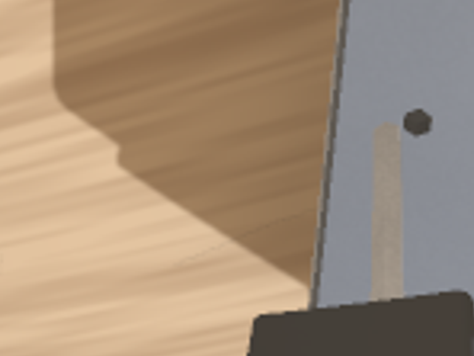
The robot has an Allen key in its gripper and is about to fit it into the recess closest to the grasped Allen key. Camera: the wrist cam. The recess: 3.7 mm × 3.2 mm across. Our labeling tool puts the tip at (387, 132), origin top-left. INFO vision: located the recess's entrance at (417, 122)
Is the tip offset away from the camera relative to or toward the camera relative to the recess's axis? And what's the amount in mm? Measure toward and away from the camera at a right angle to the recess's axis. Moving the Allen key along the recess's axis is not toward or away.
toward, 1.6 mm

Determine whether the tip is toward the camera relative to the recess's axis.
yes

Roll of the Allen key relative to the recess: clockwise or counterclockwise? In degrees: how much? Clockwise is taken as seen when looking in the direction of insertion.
Unclear from this view: somewhere between 2 degrees counterclockwise and 32 degrees counterclockwise. I'd look again from closer, or from another side.

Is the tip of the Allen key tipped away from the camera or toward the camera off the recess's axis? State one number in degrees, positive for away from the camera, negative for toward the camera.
-13

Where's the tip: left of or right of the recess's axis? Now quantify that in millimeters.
left, 3.2 mm

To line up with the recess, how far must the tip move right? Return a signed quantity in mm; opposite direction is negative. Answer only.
3.2

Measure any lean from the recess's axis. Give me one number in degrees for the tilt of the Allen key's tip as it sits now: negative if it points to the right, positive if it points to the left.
+4°

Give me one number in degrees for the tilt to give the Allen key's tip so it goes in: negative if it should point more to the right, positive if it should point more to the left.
-4°

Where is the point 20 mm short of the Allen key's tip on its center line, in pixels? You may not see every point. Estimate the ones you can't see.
(387, 259)

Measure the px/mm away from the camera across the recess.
8.0

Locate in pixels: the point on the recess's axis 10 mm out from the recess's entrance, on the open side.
(415, 160)

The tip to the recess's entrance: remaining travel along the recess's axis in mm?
6.8 mm

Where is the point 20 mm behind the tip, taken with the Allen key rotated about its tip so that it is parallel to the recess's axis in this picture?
(377, 221)

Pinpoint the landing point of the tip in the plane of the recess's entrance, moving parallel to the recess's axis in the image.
(390, 107)

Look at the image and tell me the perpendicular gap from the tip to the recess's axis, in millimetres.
3.6 mm
